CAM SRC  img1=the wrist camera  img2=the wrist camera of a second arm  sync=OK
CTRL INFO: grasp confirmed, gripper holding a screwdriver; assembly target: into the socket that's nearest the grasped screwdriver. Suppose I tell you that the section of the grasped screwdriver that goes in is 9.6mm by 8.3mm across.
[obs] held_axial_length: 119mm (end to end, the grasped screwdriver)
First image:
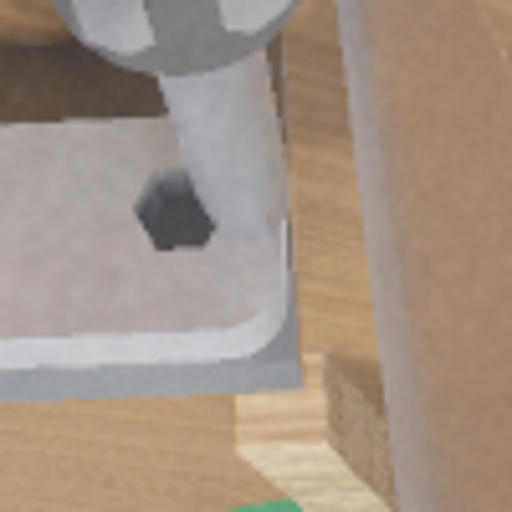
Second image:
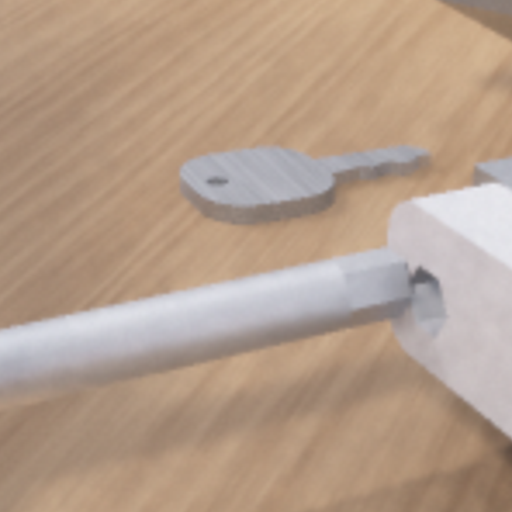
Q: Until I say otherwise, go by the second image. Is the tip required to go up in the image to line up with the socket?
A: no

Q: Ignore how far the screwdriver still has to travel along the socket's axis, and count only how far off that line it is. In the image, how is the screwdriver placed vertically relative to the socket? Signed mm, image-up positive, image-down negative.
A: +3.6 mm

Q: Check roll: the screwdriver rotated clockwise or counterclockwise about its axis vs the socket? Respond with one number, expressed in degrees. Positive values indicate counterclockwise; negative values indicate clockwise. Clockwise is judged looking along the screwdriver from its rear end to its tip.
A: 0

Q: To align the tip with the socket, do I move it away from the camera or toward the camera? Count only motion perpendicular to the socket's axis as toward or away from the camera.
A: toward

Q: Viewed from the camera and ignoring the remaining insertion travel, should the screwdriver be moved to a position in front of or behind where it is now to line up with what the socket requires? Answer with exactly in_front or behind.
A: in_front
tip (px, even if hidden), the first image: (247, 203)
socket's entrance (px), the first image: (179, 206)
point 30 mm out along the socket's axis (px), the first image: (147, 117)
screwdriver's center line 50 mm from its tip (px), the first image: (204, 37)
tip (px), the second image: (398, 280)
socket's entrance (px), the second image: (427, 301)
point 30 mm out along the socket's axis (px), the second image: (221, 349)
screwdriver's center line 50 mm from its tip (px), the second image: (46, 359)
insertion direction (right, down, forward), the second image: [0.89, -0.19, 0.42]
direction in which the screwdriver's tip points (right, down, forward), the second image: [0.89, -0.19, 0.42]
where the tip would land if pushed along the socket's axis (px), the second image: (399, 280)
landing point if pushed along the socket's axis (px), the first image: (247, 203)
